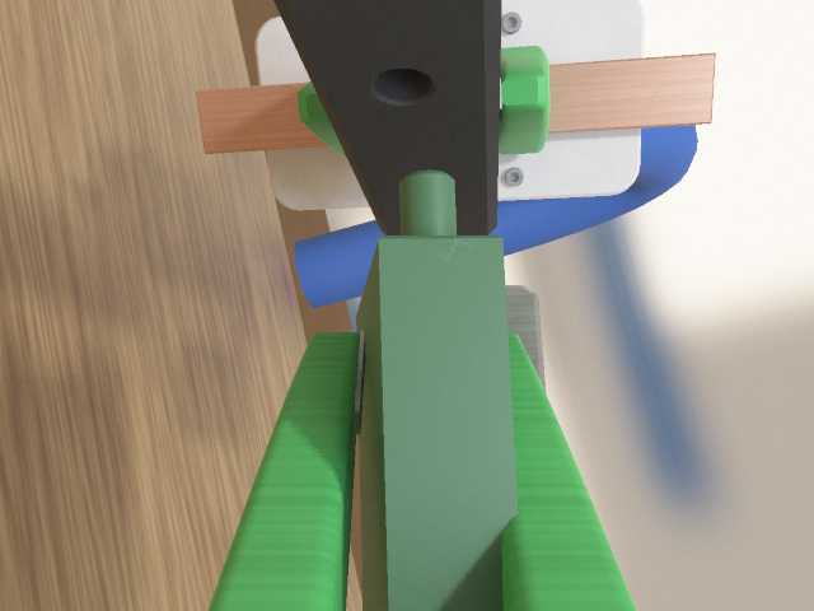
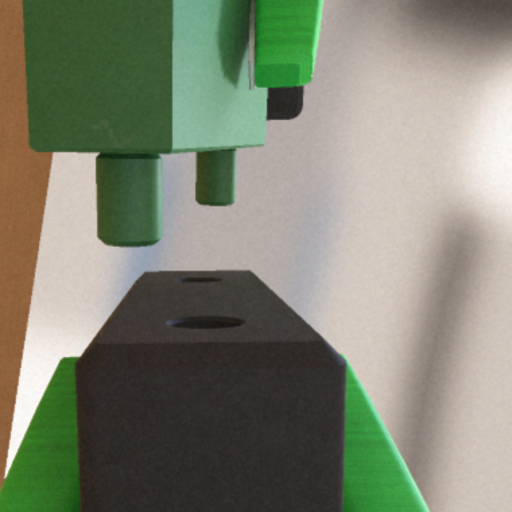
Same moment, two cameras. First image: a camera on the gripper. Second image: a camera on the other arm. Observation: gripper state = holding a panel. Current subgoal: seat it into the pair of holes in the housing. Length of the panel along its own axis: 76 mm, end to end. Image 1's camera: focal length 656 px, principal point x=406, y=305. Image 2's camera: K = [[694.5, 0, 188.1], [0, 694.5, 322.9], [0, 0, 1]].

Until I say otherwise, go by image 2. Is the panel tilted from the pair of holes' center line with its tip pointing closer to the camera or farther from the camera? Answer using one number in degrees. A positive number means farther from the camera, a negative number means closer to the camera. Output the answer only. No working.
+6
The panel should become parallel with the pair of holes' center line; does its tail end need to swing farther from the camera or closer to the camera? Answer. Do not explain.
Farther
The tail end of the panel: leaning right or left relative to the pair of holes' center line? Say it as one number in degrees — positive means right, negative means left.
+1
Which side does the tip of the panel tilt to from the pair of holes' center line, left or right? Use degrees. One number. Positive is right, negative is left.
-1
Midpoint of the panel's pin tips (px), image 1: x=405, y=227
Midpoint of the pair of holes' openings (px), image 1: x=421, y=167
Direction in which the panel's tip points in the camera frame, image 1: [-0.03, -0.99, 0.14]
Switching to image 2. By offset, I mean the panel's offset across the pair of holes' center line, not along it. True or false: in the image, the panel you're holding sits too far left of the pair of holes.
True
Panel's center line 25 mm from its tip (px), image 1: x=411, y=399
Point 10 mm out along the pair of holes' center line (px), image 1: x=421, y=229
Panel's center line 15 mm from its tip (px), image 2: x=183, y=95
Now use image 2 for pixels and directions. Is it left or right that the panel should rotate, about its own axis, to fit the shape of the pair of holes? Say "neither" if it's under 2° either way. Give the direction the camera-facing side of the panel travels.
Right
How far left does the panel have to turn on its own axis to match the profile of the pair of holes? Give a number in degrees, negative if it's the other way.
-14
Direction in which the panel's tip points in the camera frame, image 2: [-0.01, 0.97, 0.26]
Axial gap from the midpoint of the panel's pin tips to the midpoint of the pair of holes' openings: 9.7 mm
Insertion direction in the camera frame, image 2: [0.01, 0.99, 0.16]
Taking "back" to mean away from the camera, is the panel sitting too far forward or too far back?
too far back
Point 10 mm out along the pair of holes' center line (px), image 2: x=200, y=217
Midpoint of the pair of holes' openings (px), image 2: x=201, y=296
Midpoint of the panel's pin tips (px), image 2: x=182, y=219
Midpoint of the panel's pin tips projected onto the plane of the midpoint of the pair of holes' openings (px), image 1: x=405, y=166
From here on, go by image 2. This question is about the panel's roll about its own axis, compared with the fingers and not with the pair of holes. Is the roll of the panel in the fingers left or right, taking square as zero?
Left
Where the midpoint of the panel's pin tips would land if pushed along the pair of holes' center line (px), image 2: x=183, y=295
